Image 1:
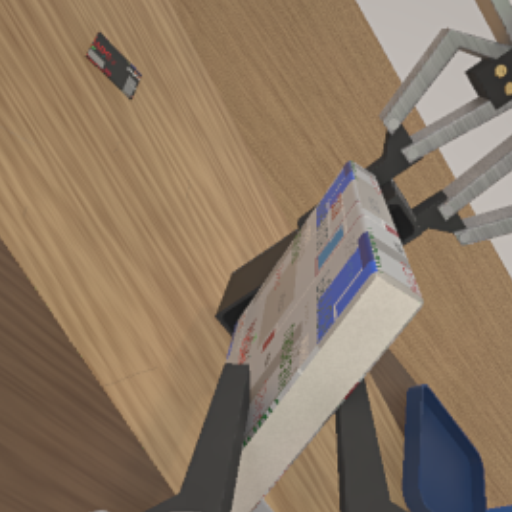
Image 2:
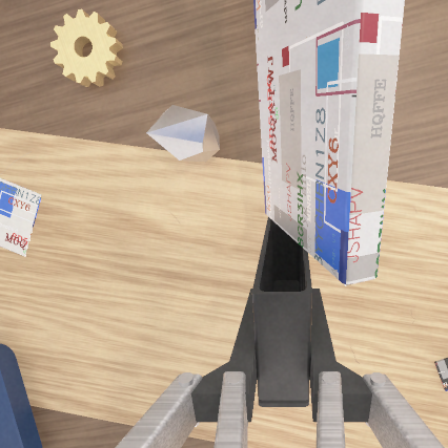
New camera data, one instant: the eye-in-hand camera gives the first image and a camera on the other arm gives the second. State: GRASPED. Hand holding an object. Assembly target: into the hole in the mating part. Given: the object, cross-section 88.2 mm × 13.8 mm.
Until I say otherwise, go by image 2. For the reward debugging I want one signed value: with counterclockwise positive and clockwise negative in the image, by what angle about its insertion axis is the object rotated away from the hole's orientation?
21°
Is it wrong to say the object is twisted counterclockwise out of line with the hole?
No
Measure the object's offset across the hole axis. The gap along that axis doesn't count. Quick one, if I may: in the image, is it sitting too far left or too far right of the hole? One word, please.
right
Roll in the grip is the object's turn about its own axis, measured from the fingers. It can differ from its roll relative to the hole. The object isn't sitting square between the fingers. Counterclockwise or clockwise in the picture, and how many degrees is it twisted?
Clockwise, 31°
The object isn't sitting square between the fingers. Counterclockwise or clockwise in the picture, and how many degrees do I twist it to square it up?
Counterclockwise, 31°
